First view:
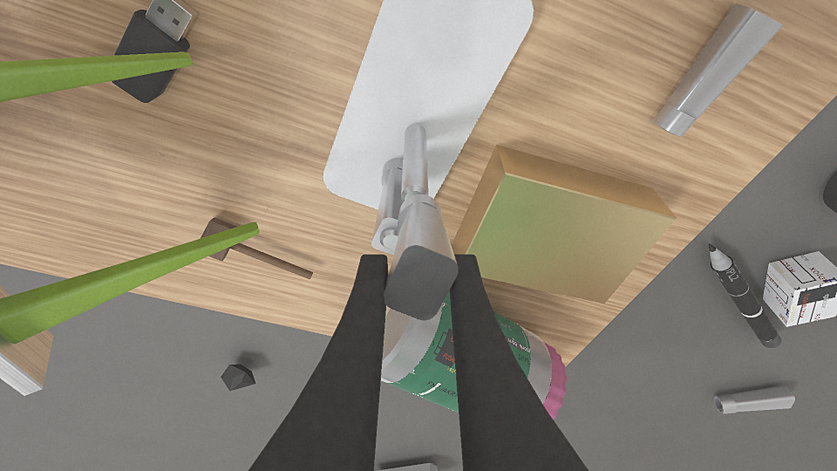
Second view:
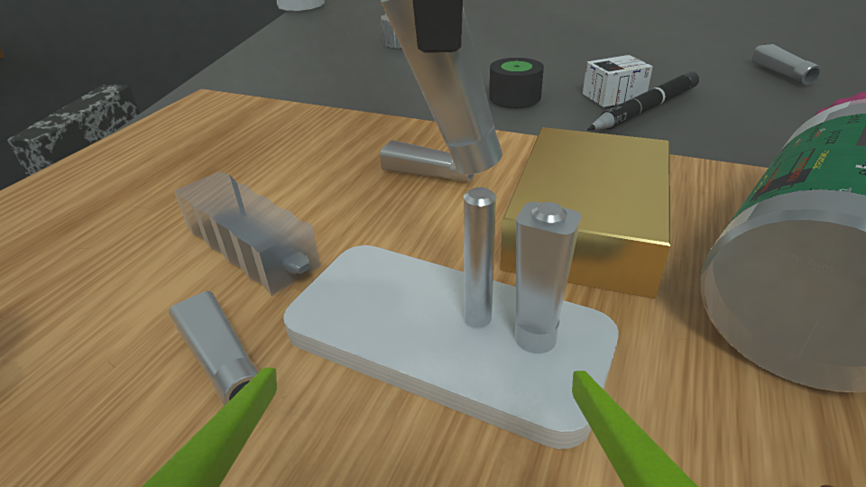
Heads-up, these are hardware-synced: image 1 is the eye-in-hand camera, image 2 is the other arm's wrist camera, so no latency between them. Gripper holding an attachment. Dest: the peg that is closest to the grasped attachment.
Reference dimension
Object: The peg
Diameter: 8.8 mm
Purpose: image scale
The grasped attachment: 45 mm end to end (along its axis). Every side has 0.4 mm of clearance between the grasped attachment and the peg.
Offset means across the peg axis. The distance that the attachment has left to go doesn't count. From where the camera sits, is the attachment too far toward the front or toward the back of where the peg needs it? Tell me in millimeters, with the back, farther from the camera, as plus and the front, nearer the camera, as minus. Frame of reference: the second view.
+1.8 mm
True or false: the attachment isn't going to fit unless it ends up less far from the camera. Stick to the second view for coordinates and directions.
True
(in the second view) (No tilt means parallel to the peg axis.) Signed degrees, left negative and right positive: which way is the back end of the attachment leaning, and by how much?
-18°
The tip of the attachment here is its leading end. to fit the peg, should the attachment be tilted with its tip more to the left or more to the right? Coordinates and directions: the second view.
left
